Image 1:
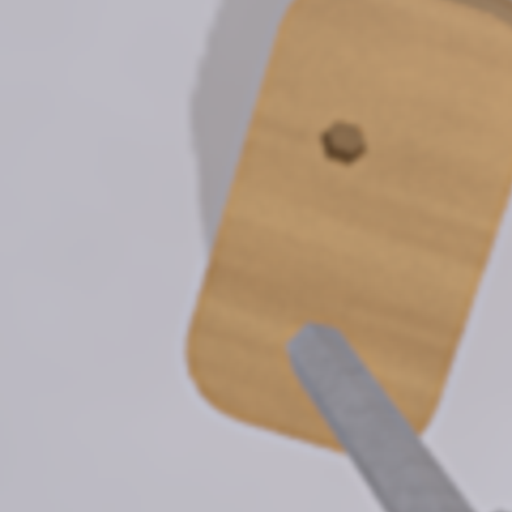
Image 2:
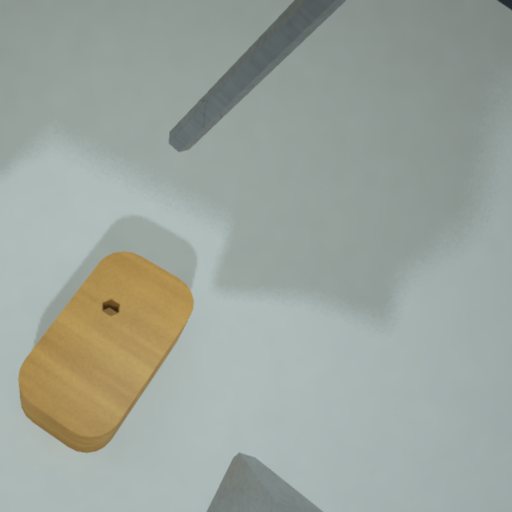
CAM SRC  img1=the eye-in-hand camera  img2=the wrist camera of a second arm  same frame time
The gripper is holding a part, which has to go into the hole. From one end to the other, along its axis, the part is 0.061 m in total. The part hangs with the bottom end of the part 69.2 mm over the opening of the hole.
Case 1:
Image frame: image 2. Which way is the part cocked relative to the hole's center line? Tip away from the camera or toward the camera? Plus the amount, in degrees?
Away, 2°
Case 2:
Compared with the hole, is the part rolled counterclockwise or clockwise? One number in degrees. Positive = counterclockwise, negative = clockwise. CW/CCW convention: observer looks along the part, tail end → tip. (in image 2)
0
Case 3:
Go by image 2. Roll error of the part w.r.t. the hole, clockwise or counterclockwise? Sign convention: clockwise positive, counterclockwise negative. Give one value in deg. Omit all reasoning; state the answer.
0
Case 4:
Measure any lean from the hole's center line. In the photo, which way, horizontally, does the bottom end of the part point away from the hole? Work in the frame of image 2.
Left
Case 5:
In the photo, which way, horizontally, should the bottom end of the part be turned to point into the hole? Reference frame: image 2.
Right
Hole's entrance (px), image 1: (343, 143)
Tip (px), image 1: (314, 348)
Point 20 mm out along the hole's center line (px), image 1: (322, 189)
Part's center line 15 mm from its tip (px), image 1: (367, 423)
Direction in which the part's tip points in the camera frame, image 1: [-0.35, -0.32, 0.88]
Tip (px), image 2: (178, 141)
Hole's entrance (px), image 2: (110, 307)
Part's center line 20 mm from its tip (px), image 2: (249, 71)
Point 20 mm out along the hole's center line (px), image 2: (119, 272)
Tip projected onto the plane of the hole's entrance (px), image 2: (128, 310)
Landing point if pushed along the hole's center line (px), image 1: (388, 138)
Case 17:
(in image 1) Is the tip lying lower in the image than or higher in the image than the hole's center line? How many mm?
Higher, 0.5 mm
